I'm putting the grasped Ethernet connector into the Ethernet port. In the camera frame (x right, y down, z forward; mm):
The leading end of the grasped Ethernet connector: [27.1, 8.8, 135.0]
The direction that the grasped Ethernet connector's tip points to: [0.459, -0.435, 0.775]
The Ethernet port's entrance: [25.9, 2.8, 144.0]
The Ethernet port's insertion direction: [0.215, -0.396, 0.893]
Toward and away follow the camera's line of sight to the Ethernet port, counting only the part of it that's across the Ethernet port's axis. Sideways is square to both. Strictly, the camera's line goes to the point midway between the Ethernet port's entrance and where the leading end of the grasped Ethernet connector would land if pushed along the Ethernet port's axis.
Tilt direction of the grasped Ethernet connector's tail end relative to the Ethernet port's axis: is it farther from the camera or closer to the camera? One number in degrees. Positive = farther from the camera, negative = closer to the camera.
5
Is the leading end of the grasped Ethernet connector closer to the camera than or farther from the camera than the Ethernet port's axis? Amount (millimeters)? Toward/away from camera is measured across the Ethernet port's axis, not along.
1.7 mm farther
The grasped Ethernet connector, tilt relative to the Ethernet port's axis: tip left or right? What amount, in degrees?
15 degrees right
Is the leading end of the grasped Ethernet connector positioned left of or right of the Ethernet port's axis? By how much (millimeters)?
3.5 mm right
